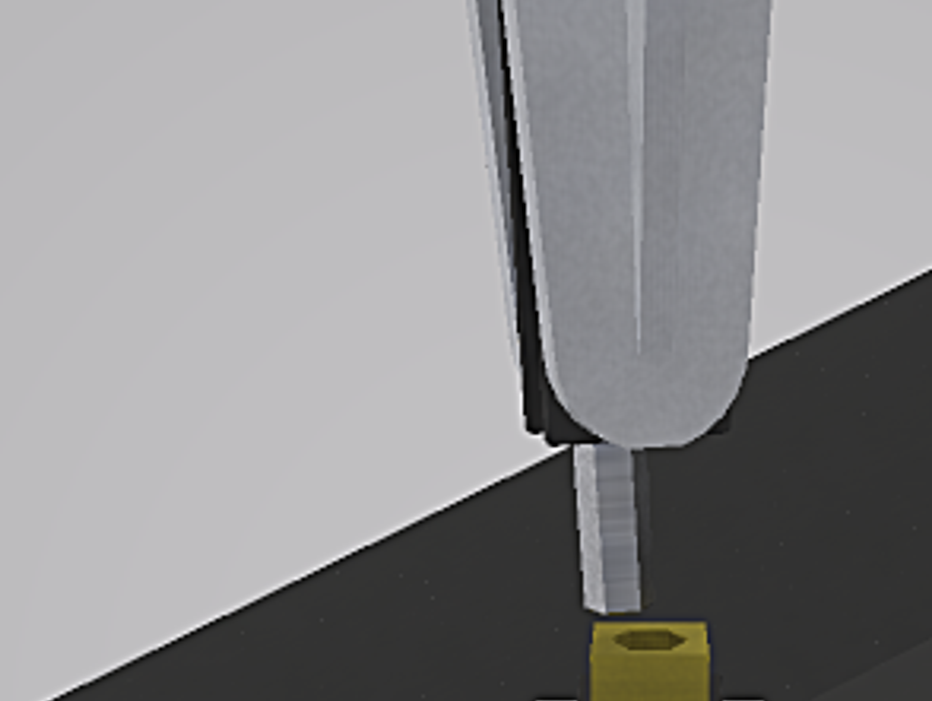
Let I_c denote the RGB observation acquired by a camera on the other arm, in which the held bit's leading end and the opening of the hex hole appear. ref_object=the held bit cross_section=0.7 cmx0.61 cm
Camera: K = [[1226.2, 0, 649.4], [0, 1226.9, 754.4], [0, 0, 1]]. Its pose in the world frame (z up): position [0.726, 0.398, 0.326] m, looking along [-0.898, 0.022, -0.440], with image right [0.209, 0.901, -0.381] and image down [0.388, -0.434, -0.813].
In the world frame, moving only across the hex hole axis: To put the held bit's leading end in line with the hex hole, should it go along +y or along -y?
+y

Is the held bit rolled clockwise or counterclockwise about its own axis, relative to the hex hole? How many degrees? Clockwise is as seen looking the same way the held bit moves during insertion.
Counterclockwise, 7.0°

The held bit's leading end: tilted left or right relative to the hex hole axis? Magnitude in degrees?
Right, 3.1°

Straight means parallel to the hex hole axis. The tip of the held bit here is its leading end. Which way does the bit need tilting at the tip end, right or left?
Left

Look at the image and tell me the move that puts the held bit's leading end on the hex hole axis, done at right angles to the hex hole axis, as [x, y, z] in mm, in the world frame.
[1.3, 2.5, -1.1]

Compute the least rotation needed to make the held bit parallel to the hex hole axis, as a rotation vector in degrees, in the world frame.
[-3, 1, -1]

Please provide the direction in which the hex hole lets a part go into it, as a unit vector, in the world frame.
[0.00, -0.39, -0.92]
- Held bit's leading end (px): (620, 607)
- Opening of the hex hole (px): (649, 638)
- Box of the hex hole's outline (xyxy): [614, 628, 685, 649]
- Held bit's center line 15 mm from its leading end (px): (610, 456)
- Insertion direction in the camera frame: [0.00, 0.92, 0.40]
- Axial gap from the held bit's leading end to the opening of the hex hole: 3.0 mm
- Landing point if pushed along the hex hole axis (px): (620, 636)
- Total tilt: 3.2°
